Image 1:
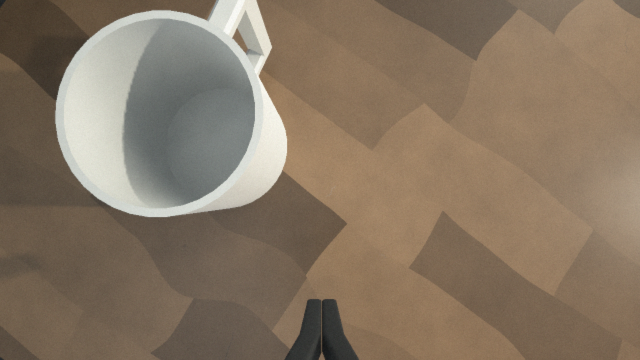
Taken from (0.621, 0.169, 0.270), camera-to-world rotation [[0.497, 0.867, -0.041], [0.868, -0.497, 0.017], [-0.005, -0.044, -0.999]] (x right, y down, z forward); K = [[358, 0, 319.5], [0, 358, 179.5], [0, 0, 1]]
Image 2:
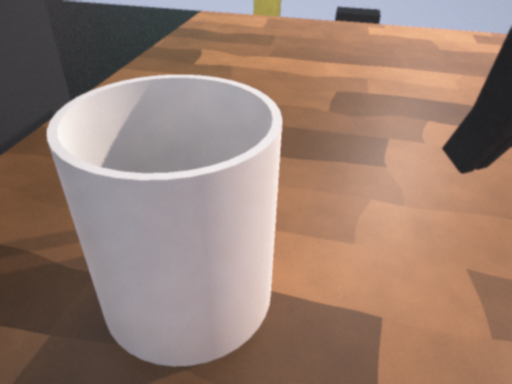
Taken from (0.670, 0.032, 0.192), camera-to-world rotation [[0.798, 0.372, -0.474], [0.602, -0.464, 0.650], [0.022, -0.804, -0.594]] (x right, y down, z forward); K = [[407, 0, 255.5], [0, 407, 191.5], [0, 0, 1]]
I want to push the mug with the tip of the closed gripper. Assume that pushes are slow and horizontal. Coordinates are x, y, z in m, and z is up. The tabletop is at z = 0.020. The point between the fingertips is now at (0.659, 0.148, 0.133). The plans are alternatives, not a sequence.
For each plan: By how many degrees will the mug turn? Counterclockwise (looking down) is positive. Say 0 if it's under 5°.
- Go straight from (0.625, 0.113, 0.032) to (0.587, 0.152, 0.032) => 21
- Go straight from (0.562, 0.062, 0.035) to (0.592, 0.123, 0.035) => 35
